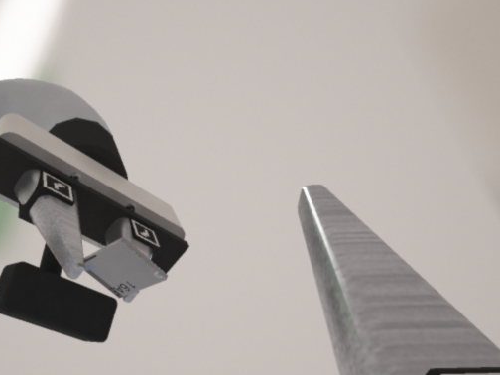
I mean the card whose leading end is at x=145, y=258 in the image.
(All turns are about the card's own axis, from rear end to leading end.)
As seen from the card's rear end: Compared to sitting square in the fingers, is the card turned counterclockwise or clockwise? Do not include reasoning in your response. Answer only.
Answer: Counterclockwise
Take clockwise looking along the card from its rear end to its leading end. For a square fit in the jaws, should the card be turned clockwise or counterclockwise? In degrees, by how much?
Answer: Clockwise, 15°
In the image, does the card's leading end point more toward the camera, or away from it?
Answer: Toward
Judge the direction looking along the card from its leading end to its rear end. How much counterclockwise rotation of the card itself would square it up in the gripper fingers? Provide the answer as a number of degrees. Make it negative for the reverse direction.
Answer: +15
